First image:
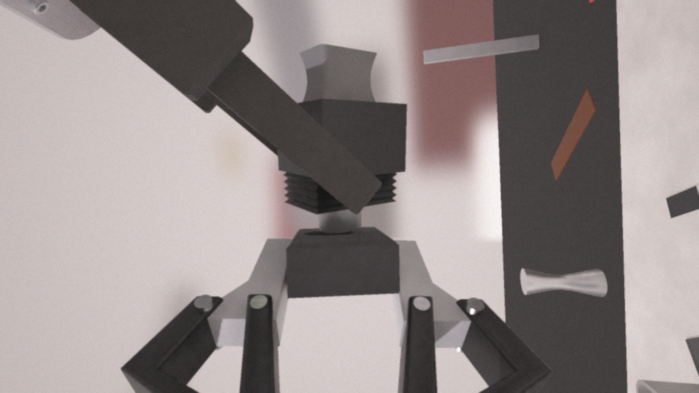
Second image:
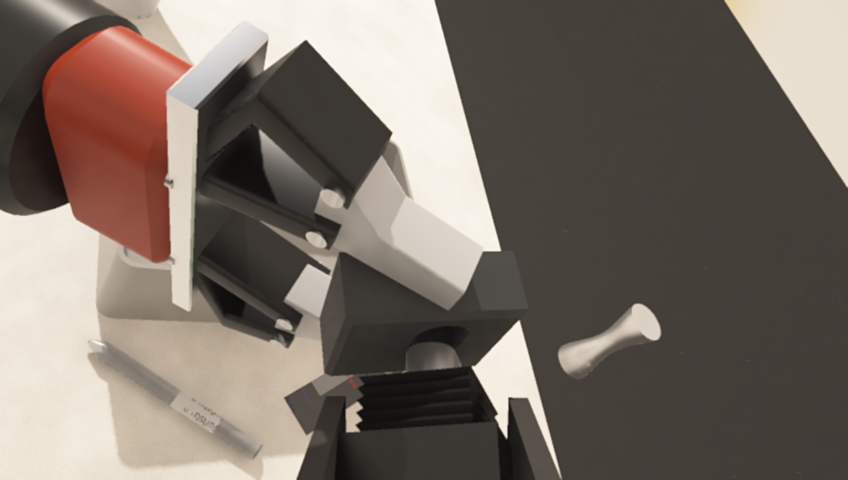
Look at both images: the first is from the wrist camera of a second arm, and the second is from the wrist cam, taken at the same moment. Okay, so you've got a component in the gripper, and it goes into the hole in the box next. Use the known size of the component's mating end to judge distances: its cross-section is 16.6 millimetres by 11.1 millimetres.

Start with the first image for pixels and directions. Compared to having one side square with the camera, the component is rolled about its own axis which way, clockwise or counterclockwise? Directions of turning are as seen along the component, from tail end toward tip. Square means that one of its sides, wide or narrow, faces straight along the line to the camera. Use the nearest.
Counterclockwise
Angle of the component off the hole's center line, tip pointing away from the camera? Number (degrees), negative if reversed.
10
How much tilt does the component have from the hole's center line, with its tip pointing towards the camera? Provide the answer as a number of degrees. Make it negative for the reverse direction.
-10
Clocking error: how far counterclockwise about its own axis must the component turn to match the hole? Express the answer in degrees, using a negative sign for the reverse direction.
-30
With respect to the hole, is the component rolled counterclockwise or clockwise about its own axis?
Counterclockwise
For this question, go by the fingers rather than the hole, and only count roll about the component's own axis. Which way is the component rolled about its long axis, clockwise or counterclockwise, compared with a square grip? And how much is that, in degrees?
16° counterclockwise
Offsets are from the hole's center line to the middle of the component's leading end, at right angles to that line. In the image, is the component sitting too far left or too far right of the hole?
Right
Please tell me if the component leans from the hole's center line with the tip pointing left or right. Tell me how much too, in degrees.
0°
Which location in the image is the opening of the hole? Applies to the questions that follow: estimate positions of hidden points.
(329, 232)
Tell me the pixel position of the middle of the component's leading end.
(340, 227)
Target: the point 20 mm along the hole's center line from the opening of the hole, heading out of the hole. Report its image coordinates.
(328, 177)
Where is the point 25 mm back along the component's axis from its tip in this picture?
(339, 158)
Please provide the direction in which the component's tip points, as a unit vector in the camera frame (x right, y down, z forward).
[0.01, 0.98, 0.19]
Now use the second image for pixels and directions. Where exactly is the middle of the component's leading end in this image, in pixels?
(433, 355)
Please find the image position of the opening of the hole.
(437, 341)
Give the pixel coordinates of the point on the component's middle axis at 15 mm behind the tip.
(434, 421)
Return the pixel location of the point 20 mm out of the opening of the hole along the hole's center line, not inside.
(453, 431)
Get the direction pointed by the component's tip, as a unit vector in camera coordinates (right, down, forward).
[0.00, -0.84, 0.54]
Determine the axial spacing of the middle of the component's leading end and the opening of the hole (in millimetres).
1.7
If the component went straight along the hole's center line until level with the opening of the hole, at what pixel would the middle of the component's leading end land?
(432, 348)
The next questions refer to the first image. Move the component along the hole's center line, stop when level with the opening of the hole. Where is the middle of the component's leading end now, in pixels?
(340, 232)
